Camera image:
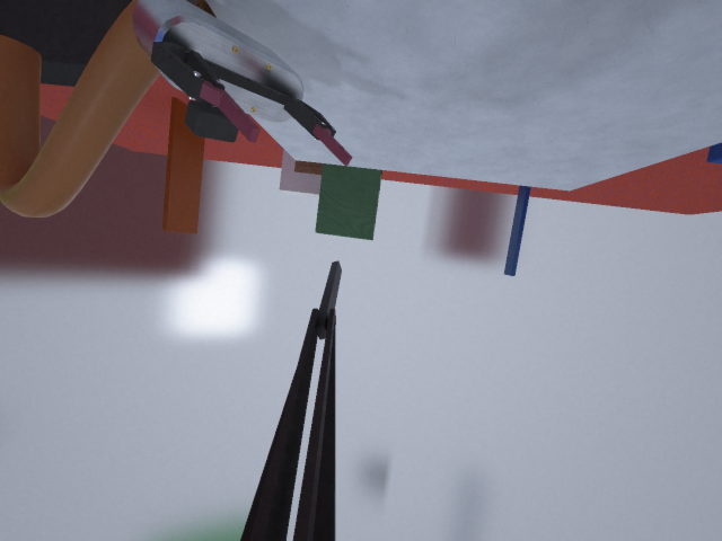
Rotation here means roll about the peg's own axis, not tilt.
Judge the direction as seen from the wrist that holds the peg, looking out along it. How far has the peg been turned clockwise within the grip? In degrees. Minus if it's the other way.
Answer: -16
